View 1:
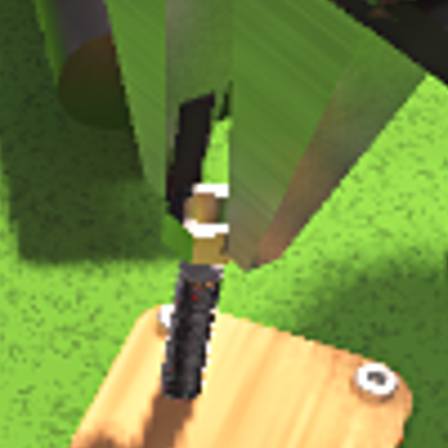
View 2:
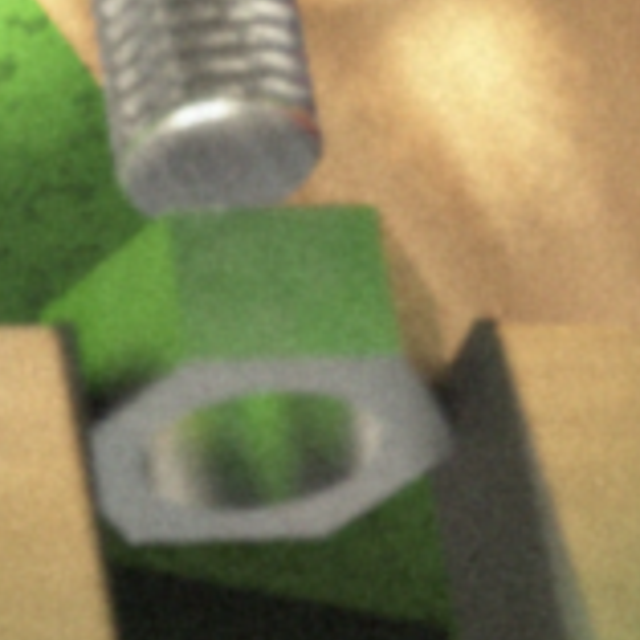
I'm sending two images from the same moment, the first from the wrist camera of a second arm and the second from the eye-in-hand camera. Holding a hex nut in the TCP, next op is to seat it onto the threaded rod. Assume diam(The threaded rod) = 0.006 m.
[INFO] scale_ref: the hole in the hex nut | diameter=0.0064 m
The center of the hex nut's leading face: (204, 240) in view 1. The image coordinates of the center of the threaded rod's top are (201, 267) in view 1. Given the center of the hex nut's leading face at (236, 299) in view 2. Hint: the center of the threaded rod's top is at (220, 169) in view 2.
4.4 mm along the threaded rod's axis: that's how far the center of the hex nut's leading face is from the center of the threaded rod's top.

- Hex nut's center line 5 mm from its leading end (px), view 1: (209, 209)
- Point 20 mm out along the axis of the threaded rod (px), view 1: (224, 140)
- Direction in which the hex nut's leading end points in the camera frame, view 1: [-0.02, 0.70, 0.71]
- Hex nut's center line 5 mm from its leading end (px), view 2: (258, 450)
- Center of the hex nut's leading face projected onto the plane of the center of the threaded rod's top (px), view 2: (215, 173)
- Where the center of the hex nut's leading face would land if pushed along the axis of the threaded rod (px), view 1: (199, 267)

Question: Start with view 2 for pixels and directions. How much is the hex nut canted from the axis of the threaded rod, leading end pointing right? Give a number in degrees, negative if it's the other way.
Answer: 1

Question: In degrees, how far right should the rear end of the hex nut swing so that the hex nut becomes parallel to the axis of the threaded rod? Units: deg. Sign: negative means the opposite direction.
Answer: 1

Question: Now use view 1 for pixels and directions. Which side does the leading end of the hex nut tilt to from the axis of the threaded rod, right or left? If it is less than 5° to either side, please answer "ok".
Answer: ok
